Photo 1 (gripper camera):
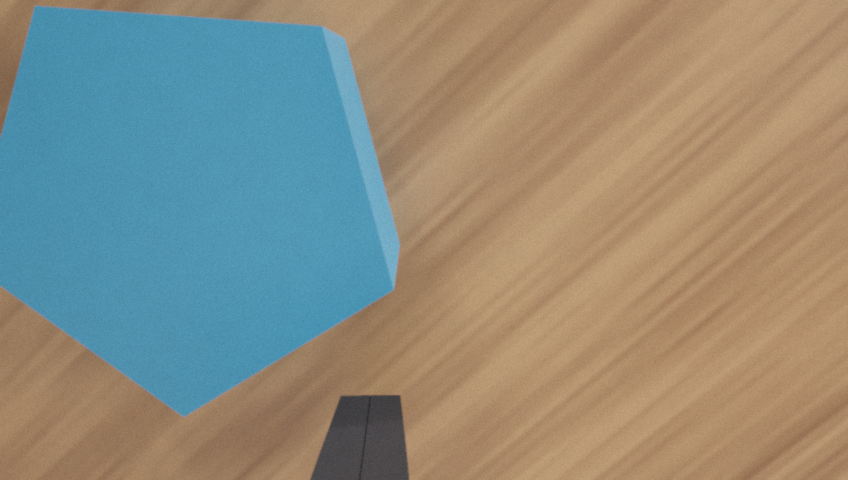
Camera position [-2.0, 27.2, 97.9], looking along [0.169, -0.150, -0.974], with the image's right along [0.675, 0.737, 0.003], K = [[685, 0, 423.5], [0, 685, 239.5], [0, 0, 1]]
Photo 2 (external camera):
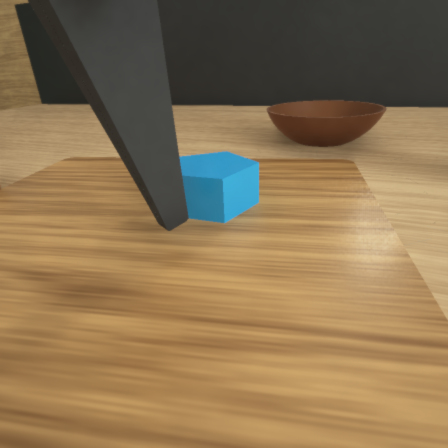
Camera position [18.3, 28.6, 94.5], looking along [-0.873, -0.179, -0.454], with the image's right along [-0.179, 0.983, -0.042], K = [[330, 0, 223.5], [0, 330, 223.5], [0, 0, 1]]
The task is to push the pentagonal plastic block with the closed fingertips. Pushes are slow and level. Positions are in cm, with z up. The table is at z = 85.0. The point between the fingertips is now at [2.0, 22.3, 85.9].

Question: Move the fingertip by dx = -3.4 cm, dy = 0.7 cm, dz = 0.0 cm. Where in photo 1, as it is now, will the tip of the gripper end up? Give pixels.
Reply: [274, 269]

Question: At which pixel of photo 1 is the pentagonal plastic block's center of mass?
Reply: [211, 192]

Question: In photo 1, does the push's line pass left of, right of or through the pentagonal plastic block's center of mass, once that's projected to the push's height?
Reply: Through it

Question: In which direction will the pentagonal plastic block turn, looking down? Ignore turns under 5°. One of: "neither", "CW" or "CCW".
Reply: neither
